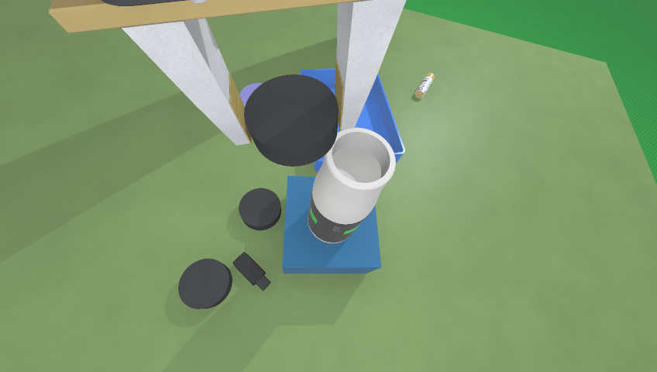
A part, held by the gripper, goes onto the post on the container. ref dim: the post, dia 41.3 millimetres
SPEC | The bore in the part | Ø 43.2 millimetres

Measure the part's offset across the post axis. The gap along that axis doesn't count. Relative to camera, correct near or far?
Near
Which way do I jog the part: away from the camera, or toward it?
toward
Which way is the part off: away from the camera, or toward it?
away
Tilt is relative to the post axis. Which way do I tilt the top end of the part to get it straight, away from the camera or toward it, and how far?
Away from the camera, 3 degrees
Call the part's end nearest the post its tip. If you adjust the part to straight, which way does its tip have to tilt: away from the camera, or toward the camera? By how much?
Toward the camera, 3 degrees
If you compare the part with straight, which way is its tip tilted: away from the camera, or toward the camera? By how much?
Away from the camera, 3 degrees
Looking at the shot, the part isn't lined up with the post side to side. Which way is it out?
Left
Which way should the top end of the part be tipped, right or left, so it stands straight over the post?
It should be tipped right.
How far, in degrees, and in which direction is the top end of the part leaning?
7° to the left
